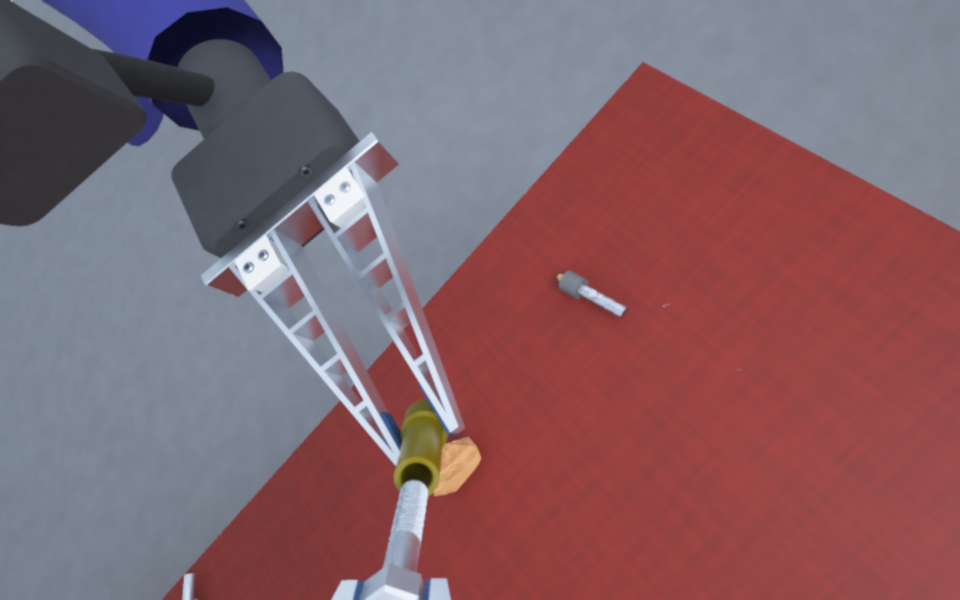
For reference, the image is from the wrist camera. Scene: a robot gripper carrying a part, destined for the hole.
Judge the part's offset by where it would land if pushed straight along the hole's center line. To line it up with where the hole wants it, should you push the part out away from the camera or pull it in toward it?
Pull in
